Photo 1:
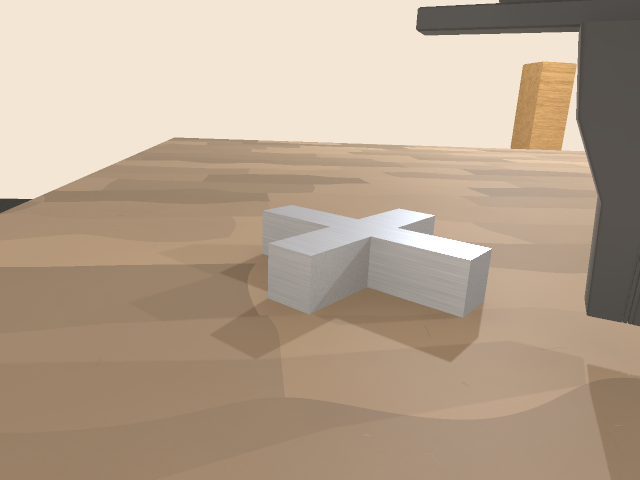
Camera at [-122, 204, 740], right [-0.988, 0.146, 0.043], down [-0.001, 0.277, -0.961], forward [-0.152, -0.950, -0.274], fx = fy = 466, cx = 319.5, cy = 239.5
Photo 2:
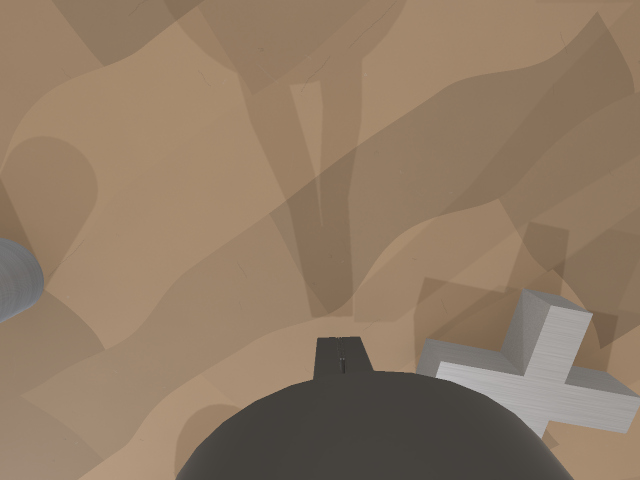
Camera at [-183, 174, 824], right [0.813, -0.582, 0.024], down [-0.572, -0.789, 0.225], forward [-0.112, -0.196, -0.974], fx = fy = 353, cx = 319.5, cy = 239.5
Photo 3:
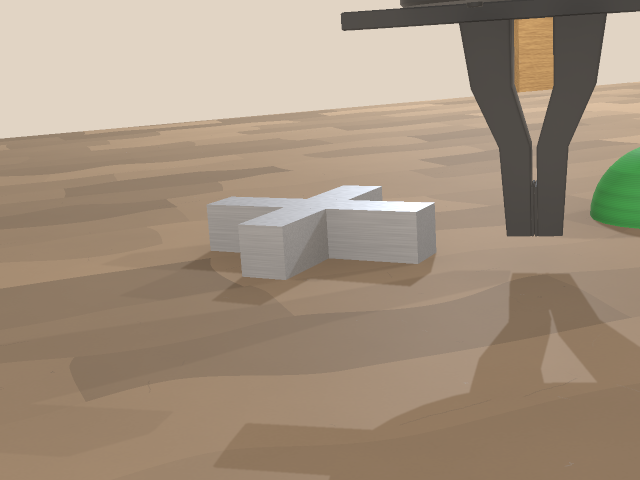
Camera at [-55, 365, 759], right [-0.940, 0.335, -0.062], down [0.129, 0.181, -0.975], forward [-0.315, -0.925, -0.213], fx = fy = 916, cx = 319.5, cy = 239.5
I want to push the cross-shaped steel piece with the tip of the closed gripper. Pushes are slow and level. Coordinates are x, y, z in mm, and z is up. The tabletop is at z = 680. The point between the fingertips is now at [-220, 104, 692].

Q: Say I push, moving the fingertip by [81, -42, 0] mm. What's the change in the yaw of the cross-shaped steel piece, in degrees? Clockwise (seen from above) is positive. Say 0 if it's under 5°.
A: 48
